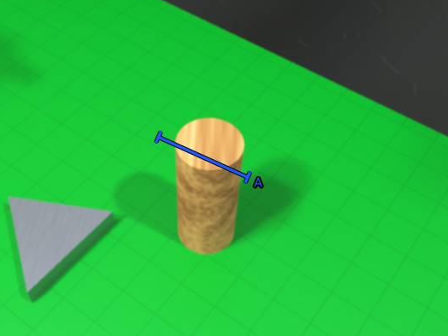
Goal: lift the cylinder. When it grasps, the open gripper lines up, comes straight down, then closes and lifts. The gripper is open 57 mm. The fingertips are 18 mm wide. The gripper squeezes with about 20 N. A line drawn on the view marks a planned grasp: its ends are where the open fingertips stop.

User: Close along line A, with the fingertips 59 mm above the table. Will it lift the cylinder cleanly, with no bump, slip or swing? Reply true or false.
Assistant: true
